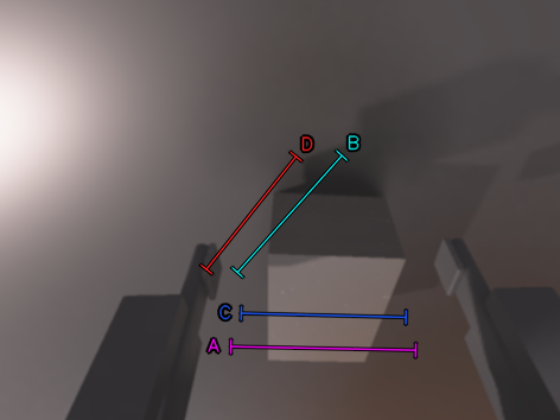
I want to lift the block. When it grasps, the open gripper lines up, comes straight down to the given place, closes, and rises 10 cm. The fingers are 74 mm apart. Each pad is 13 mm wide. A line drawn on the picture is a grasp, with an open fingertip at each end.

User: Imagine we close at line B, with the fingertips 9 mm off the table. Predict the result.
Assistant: It slips out as the fingers close.
